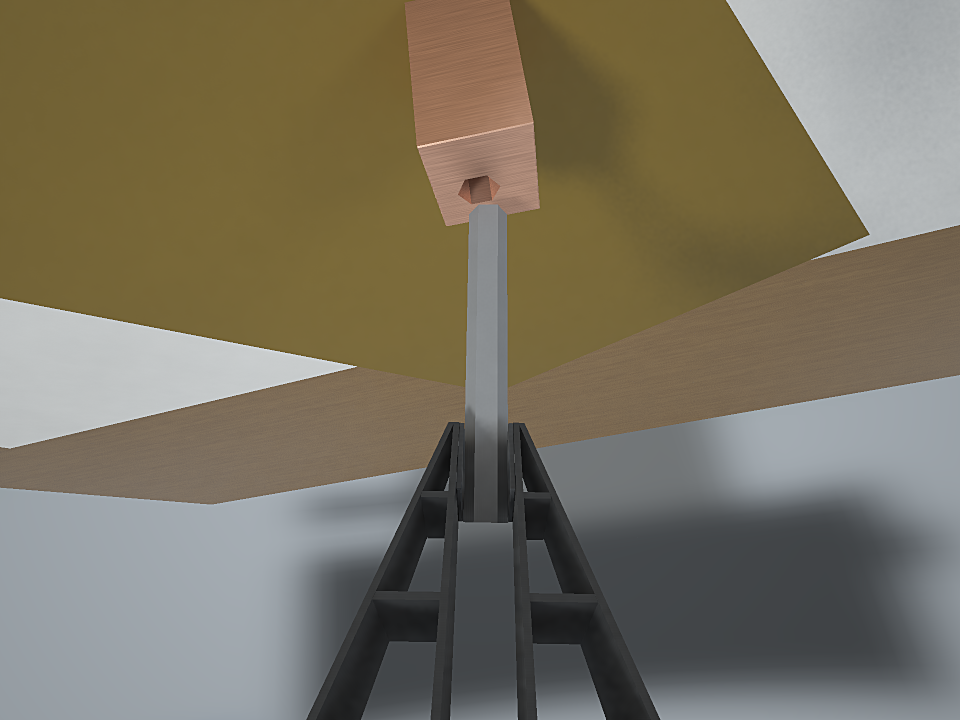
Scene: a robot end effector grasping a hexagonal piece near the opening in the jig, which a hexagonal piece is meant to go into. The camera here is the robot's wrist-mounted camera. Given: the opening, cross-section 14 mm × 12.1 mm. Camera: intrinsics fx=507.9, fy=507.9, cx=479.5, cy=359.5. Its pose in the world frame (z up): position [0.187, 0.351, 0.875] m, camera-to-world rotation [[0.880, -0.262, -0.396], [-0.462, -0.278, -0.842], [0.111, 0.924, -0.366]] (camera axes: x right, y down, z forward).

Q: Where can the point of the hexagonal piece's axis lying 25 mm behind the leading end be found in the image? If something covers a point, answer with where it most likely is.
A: (487,285)
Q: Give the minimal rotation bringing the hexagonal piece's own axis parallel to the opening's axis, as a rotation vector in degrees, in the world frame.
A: [-1, 8, 0]
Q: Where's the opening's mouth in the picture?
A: (478,190)
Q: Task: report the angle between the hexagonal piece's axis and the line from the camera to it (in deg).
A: 57
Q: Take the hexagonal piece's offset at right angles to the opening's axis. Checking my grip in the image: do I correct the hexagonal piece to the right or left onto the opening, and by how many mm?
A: Left, 1.8 mm
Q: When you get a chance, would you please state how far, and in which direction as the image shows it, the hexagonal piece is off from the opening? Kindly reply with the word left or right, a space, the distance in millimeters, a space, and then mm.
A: right 1.8 mm
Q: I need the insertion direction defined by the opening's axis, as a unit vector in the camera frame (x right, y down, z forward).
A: [-0.11, -0.92, 0.37]
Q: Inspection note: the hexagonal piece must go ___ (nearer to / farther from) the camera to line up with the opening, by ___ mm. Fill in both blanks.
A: Nearer to, 2.4 mm
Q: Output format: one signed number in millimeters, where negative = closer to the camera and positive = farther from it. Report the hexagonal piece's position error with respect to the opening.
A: 2.4
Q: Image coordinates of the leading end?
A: (488,214)
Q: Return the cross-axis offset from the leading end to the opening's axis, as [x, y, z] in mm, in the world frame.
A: [-0.8, 2.9, 0.0]
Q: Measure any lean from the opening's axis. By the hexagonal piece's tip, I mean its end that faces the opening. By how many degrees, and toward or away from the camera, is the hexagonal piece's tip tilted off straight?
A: 4 degrees, toward the camera.
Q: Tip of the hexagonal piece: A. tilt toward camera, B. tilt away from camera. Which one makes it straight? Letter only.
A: B
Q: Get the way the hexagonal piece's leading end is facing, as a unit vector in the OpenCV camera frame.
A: [0.01, -0.96, 0.29]
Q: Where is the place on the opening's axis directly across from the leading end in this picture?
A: (481,210)
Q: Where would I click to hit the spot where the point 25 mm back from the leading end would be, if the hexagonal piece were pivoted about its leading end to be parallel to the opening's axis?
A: (497,282)
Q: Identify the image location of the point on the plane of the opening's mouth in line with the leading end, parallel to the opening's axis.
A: (485,194)
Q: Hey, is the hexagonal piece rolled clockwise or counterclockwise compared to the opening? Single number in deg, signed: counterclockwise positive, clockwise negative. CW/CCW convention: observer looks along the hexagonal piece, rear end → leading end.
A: -8
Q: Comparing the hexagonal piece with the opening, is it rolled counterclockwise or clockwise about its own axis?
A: Clockwise
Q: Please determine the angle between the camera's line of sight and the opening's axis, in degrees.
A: 50
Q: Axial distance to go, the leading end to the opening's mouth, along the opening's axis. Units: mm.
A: 7.9 mm
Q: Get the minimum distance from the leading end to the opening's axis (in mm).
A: 3.0
